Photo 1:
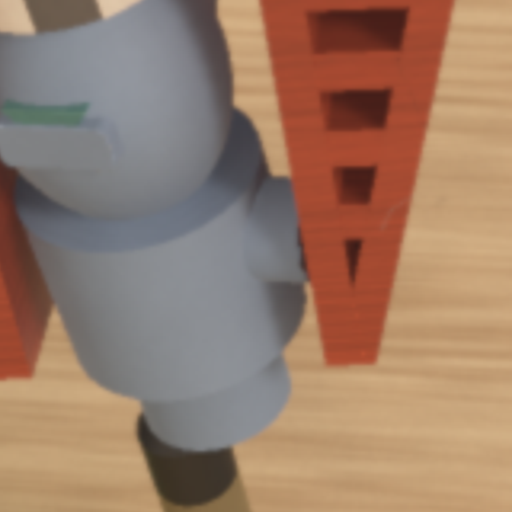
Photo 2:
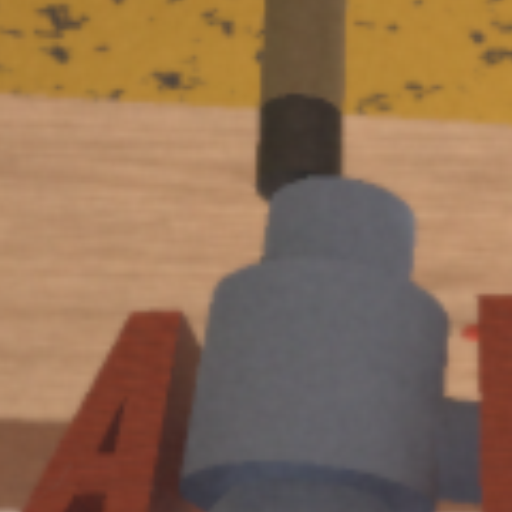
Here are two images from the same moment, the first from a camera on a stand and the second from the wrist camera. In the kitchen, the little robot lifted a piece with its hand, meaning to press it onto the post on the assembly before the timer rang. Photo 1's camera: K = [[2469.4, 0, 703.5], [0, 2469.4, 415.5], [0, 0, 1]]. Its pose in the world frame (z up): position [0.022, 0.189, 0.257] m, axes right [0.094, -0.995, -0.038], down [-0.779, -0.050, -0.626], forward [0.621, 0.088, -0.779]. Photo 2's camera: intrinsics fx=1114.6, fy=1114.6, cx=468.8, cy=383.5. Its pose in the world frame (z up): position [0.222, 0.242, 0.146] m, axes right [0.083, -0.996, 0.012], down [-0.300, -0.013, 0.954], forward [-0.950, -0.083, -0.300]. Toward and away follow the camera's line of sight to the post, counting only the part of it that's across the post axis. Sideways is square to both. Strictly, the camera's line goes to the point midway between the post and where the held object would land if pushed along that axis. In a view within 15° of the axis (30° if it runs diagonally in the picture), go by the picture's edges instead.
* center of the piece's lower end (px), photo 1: (219, 399)
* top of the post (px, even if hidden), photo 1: (174, 409)
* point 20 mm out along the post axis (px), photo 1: (118, 238)
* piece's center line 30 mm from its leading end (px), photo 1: (114, 102)
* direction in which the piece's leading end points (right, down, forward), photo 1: [0.11, 0.70, 0.71]
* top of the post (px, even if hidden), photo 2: (298, 208)
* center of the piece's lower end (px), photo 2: (343, 215)
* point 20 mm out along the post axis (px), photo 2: (289, 451)
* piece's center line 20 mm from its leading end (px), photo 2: (315, 452)
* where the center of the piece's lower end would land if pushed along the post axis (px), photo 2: (343, 206)
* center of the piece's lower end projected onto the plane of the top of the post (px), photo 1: (221, 405)
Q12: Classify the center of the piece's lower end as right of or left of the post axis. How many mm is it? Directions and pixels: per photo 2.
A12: right, 3.6 mm
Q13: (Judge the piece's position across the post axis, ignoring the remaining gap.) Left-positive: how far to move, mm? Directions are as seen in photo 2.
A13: 3.6 mm
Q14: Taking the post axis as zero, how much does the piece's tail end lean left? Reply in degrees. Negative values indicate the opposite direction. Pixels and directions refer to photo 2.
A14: 4.8
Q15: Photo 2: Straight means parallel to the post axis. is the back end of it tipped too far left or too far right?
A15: left
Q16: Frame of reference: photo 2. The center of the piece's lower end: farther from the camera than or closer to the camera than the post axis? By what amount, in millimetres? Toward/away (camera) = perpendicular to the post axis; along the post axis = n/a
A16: closer, 0.8 mm
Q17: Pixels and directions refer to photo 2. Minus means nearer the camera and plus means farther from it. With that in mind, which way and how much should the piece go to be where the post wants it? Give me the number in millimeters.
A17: +0.8 mm
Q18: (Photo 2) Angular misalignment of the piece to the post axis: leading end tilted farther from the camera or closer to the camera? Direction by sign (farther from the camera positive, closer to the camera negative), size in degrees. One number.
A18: 5.0
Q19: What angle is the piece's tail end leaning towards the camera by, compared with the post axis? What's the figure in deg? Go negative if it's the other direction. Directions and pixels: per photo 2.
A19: 5.0
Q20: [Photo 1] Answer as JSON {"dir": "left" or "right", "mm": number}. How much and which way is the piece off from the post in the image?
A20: {"dir": "right", "mm": 3.6}
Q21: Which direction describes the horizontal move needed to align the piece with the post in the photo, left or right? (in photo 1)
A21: Left
